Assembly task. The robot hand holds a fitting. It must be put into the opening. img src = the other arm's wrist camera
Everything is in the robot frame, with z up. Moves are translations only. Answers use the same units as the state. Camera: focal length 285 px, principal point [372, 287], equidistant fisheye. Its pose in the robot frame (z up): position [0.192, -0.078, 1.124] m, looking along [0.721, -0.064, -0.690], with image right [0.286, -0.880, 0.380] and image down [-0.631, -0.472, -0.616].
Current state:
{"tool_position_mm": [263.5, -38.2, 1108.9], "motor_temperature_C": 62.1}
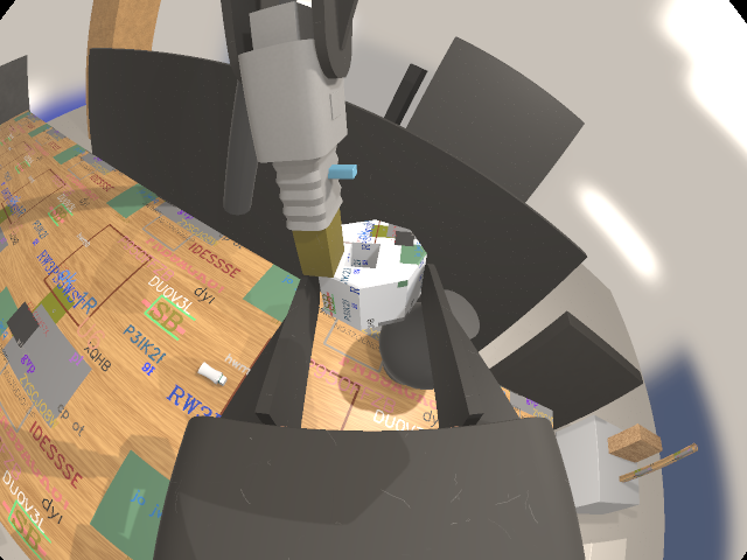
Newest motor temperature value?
62.1 C
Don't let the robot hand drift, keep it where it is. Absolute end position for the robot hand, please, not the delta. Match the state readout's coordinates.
[263.5, -38.2, 1108.9]
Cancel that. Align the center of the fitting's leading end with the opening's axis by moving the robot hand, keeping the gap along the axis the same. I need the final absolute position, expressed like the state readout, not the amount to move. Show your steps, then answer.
Now at [263.5, -38.2, 1108.9]
Move by [11.5, -10.1, 4.9]
x: 263.5 + 11.5 = 275.0
y: -38.2 - 10.1 = -48.3
z: 1108.9 + 4.9 = 1113.8
Final answer: [275.0, -48.3, 1113.8]
